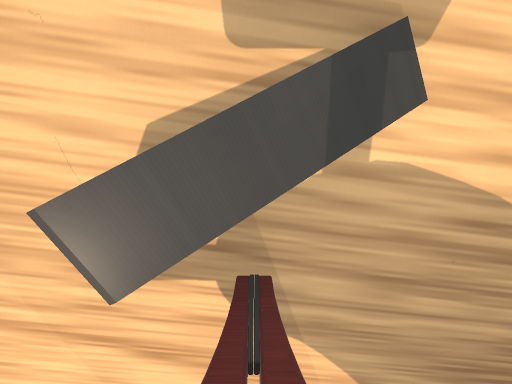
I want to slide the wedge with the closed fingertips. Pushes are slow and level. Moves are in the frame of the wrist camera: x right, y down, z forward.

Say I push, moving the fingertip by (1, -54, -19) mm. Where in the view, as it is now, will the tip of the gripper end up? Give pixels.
(257, 135)

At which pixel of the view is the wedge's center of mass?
(231, 160)

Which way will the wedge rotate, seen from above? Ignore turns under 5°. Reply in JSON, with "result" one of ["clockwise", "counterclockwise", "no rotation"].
{"result": "counterclockwise"}
